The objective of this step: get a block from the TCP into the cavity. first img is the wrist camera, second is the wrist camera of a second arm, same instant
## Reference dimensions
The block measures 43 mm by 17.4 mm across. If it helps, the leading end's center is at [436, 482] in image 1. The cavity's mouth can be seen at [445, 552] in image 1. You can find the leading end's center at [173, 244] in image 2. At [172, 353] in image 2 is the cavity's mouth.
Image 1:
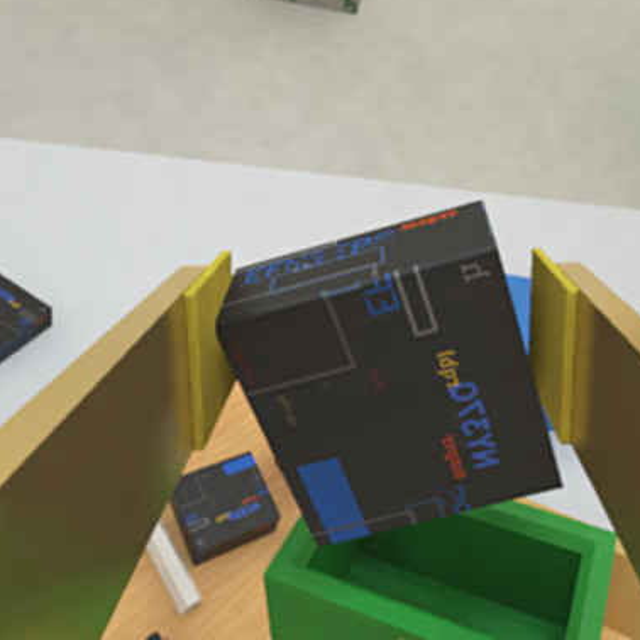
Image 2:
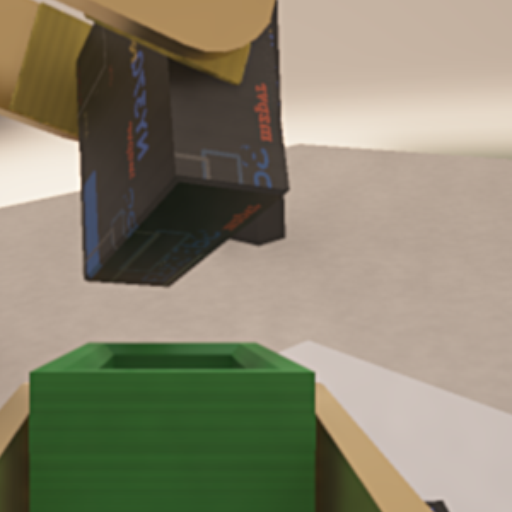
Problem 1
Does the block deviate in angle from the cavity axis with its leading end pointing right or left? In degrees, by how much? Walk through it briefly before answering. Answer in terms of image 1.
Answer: Leading end at [436, 482]
30 mm back along its center line: [386, 347]
If it were straight, that would be at [441, 346]
The difference has a component of 55.2 px left
At about 6.18 px/mm, that's 55.2 / 6.18 = 8.9 mm
Its back end leans asin(8.9 / 30) = 17° that way, so its leading end points right
Answer: 17° right
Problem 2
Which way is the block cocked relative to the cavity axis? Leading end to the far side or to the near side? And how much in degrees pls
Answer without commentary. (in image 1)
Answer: 1° to the near side
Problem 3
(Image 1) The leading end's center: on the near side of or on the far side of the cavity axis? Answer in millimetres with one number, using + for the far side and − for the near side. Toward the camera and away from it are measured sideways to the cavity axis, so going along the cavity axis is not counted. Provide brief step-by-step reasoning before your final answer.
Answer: Image 1: leading end at [436, 482], cavity at [445, 552]
Image 2: leading end at [173, 244], cavity at [172, 353]
Let g be the gap along the axis, d the offset away from image 1's camera, and s the offset to the right in image 1
s ≈ -2.3 mm
In image 1 it looks 11.3 mm out along the axis: 0.61 g + 0.79 d + 0.01 s = 11.3
In image 2 it looks 17.5 mm out along the axis: 1.0 g + 0.02 d - 0.07 s = 17.5
Solving: g = 17.3 mm, d = 1.0 mm
Answer: +1.0
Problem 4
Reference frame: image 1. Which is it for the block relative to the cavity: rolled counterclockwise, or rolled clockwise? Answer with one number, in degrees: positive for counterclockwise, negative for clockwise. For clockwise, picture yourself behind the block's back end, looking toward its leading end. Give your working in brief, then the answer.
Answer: Across its leading end, its midline runs from [325, 509] to [550, 454]
Matched to the cavity, that would run from [337, 473] to [550, 492]
So it's rolled about 24° counterclockwise
Answer: +24
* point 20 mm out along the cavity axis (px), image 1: [449, 476]
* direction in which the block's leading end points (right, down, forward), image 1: [0.29, 0.87, 0.39]
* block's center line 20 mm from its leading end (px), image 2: [165, 133]
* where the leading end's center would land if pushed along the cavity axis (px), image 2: [173, 352]
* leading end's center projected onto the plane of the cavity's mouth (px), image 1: [433, 548]
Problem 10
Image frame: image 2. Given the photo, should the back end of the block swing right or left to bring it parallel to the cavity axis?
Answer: right
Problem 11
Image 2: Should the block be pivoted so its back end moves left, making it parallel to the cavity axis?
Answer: no
